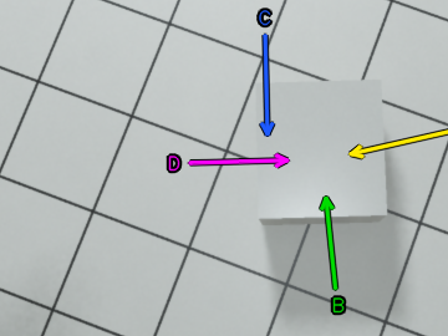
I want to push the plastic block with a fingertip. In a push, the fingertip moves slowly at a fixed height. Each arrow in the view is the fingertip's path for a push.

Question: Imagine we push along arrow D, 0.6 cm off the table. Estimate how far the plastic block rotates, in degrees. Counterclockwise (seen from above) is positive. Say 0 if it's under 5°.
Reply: 0
